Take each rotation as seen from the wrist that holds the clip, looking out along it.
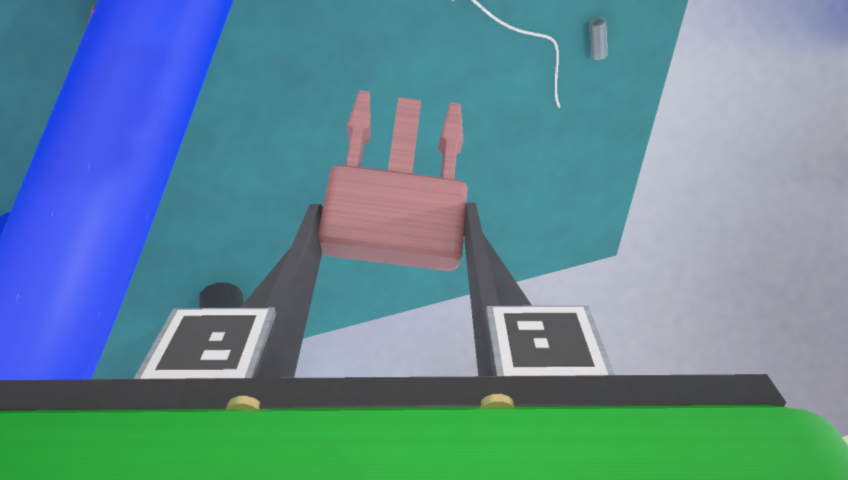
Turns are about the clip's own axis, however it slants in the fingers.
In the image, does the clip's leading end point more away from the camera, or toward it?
away

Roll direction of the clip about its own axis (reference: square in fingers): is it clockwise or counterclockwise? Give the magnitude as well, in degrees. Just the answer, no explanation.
clockwise, 5 degrees
